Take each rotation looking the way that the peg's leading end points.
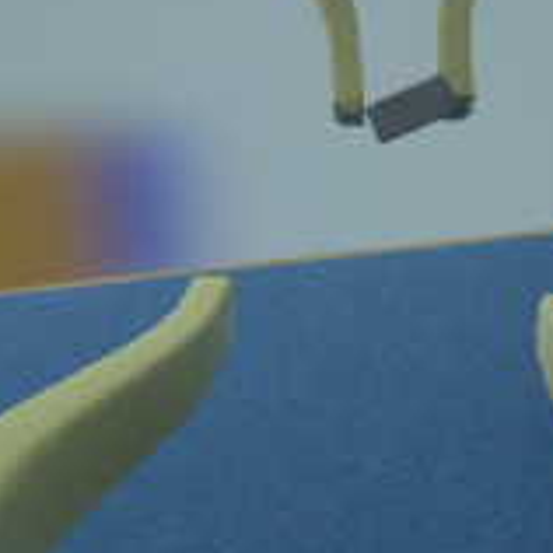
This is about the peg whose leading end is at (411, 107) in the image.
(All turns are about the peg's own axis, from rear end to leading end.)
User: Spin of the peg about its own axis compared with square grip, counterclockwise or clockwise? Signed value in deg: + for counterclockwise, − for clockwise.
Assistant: -20
